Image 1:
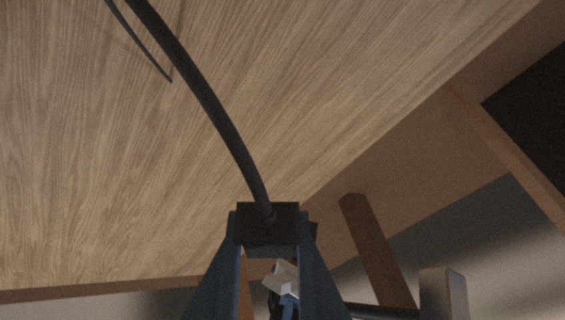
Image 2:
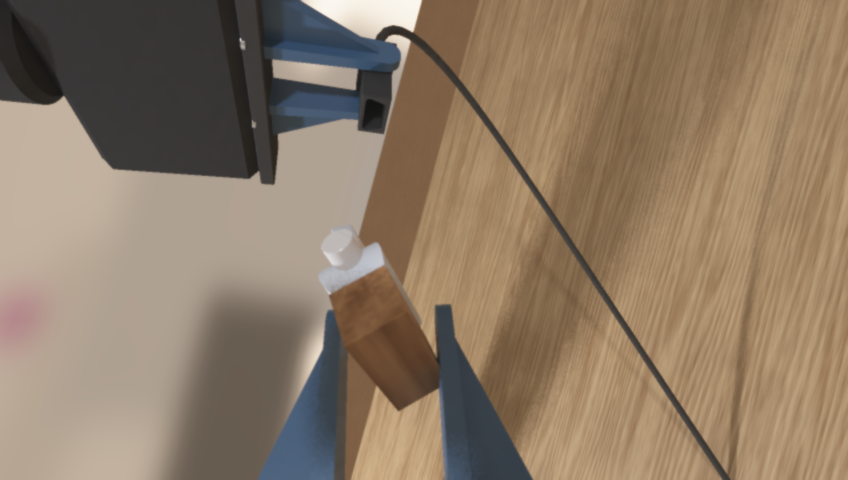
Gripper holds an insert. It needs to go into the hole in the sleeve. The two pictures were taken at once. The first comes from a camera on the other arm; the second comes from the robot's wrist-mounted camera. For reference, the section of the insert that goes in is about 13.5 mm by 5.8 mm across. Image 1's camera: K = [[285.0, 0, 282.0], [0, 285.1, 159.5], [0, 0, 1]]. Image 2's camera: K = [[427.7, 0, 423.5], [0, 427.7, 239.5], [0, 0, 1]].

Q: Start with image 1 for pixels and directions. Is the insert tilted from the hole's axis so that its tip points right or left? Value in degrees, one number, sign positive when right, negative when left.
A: -27
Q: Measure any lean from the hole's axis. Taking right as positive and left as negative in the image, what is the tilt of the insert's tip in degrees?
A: -27°
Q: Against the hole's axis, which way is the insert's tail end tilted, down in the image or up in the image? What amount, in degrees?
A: Up, 13°
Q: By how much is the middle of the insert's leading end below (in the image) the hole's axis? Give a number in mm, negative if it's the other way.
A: +6.0
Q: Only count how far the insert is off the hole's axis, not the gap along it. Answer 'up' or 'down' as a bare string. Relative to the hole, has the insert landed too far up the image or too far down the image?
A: down
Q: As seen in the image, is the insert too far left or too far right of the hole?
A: Too far left
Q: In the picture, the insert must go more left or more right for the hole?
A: More right
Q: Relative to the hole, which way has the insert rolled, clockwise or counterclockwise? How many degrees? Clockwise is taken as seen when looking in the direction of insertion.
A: Counterclockwise, 29°
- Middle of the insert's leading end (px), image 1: (272, 284)
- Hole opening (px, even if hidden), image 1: (270, 245)
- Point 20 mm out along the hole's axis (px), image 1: (272, 258)
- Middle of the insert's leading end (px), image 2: (349, 240)
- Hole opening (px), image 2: (373, 115)
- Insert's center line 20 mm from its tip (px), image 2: (367, 282)
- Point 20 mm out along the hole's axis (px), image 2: (372, 159)
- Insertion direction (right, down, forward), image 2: [-0.03, -0.87, 0.50]
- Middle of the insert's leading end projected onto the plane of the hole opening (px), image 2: (356, 114)
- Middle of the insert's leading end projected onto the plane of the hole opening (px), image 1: (268, 261)
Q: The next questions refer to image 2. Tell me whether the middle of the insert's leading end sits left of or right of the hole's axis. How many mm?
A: Left, 6.0 mm
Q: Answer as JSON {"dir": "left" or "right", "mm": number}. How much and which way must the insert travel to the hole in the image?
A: {"dir": "right", "mm": 6.0}
